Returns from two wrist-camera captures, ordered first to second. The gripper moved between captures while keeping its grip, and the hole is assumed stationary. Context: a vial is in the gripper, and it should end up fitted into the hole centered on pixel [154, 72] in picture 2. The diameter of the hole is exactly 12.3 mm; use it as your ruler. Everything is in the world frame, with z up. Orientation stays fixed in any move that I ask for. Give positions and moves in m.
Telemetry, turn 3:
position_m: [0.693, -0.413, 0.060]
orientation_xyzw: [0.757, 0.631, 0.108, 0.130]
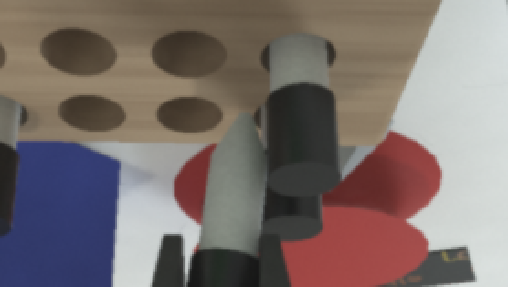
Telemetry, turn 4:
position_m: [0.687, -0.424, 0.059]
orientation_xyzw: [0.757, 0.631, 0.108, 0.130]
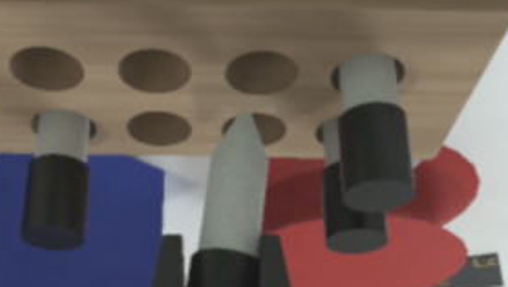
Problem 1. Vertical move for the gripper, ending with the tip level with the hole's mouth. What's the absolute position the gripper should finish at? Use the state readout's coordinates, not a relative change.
[0.687, -0.424, 0.052]
